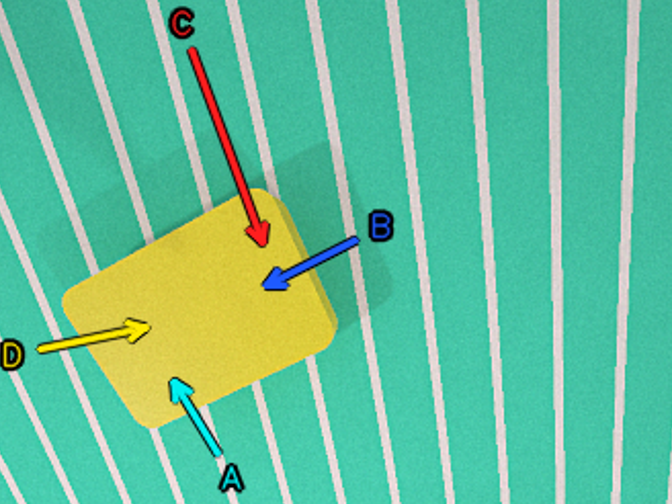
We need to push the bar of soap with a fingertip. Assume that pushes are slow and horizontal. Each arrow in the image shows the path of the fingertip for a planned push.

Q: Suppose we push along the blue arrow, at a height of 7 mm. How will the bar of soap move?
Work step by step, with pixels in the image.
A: The push goes from (355, 240) to (266, 285).
In the image, it goes mostly left.
The center of mass is at (209, 316). Projected to the push's height, it's at (213, 314).
The push's line passes through the center of mass.
Pushing left, through the center of mass, slides it with almost no turn.
Answer: It slides along with almost no turn.
